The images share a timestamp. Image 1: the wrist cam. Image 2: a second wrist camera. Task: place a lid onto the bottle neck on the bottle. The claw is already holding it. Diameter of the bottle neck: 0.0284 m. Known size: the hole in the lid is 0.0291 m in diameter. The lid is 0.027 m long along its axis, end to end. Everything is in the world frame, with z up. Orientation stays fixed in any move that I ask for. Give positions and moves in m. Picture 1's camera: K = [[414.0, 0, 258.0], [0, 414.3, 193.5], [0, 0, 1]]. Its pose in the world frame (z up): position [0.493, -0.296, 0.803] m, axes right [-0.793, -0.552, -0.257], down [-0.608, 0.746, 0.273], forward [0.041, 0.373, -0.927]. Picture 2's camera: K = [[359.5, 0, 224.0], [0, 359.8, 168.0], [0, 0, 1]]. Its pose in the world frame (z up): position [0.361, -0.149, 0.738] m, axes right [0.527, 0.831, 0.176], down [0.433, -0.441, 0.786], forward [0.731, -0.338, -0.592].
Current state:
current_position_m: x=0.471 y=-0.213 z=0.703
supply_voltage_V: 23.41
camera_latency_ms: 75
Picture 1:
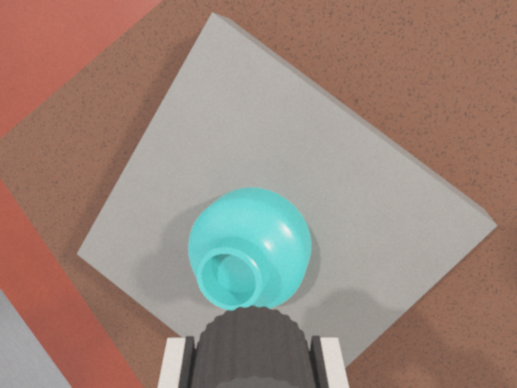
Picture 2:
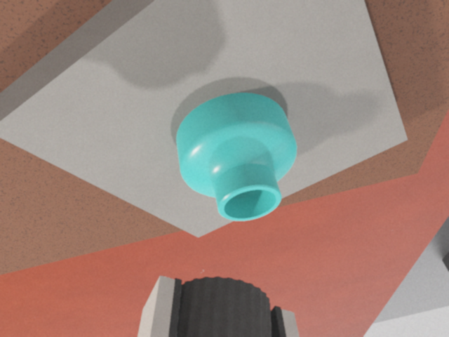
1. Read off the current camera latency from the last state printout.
75 ms
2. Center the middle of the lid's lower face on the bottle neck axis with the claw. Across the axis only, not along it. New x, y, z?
x=0.489 y=-0.201 z=0.703
